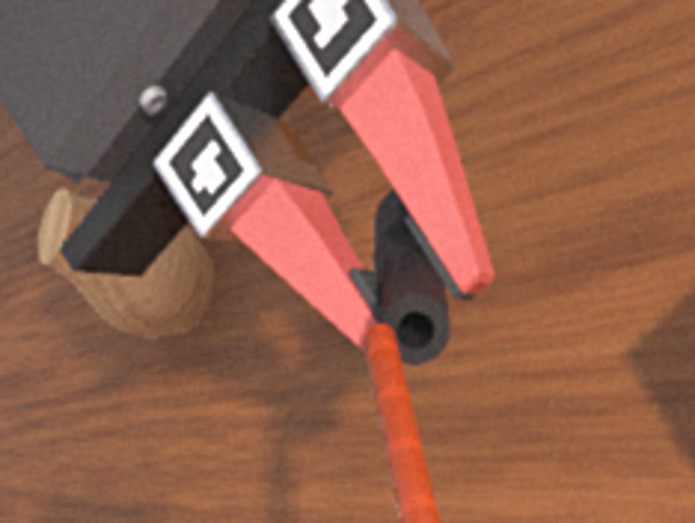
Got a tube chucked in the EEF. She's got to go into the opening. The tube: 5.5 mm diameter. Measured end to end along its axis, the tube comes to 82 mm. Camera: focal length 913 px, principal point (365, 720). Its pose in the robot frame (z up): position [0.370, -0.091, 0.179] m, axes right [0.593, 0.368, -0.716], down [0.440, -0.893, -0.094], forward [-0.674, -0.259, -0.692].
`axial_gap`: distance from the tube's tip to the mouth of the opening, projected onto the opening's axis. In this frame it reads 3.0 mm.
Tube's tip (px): (379, 338)
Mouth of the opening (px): (415, 330)
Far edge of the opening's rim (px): (416, 349)
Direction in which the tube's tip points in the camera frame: [-0.12, -0.80, 0.59]
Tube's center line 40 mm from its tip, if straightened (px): (378, 449)
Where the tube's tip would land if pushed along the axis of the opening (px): (379, 331)
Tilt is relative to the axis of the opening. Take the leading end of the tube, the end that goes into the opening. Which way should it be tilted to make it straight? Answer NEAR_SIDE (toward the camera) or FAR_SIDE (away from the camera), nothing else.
FAR_SIDE
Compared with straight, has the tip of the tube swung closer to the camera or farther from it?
closer
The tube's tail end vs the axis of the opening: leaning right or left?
Right
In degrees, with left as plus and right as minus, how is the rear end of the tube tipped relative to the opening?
-6.9°
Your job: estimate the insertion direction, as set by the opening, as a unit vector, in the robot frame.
[-0.78, 0.44, -0.44]
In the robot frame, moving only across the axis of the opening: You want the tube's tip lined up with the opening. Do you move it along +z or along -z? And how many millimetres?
-z, 4.4 mm
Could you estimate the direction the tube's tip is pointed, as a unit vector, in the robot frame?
[-0.82, 0.52, -0.25]
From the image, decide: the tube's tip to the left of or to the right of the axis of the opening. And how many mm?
Left, 6.4 mm
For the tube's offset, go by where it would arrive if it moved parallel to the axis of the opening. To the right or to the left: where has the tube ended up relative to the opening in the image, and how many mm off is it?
To the left, 6.4 mm
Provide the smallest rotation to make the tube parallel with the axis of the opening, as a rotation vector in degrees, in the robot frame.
[-7, -10, 3]
